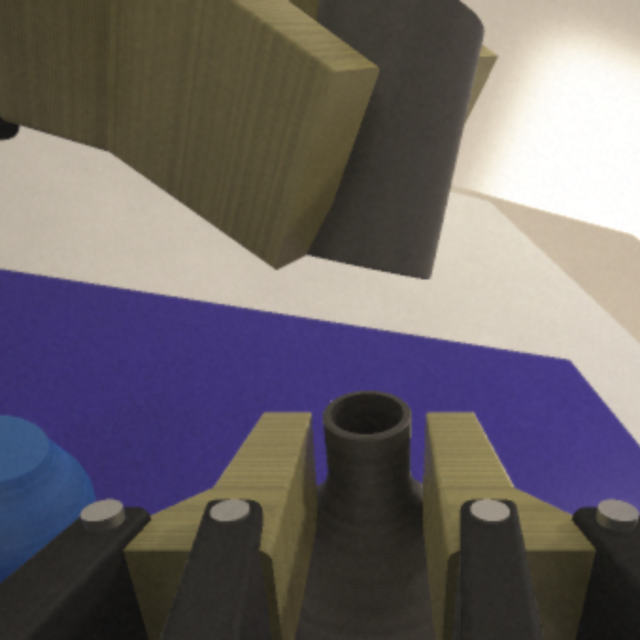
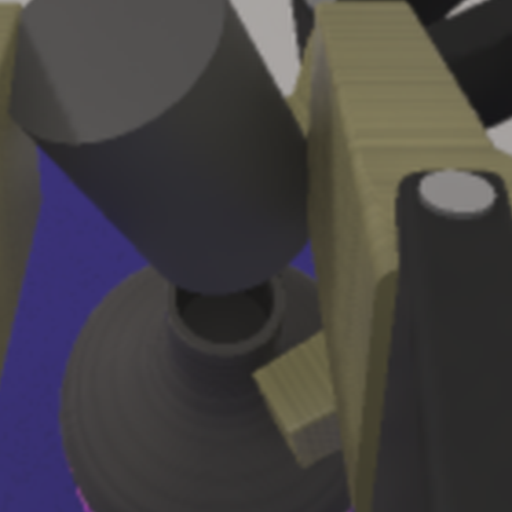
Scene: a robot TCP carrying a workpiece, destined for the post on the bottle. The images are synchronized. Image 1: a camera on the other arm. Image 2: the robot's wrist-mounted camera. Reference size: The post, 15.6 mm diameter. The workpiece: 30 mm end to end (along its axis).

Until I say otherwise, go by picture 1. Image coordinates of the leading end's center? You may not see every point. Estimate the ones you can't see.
(359, 265)
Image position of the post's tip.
(367, 412)
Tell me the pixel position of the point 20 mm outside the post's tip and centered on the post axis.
(363, 303)
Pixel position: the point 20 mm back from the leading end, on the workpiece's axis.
(386, 109)
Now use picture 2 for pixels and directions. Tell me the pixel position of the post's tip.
(225, 296)
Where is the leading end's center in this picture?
(230, 203)
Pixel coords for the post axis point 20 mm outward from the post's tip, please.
(228, 224)
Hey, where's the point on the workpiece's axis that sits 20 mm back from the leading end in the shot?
(156, 102)
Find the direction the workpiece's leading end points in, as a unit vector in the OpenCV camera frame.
[0.35, 0.54, 0.77]
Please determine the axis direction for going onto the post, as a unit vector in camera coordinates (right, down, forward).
[-0.01, 0.55, 0.84]
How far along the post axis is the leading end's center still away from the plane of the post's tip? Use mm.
25.8 mm
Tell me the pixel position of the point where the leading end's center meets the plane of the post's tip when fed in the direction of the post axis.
(225, 299)
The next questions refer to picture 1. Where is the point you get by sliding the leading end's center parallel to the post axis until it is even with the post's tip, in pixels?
(364, 412)
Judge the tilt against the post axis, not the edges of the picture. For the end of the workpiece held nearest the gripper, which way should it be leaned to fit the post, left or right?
left
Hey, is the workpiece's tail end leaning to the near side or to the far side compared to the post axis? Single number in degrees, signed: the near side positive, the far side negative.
-17.5
